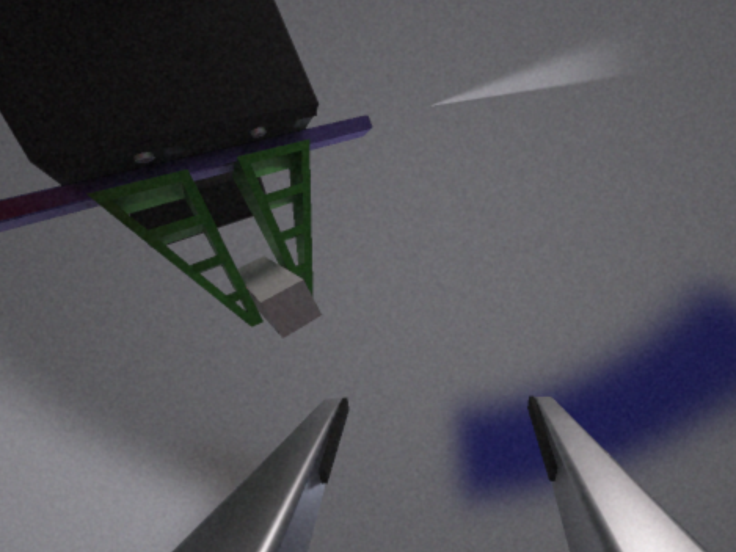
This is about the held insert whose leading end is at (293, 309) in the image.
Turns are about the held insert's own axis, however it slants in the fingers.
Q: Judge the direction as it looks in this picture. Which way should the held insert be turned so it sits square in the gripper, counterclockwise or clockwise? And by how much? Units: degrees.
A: clockwise, 5°
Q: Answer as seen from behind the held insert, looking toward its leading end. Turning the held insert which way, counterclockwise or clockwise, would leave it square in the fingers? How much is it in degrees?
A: counterclockwise, 5°
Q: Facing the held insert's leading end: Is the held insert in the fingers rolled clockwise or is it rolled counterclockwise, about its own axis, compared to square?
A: counterclockwise
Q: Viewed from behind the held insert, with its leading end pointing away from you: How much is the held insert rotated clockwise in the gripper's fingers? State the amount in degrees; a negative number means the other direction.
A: 5
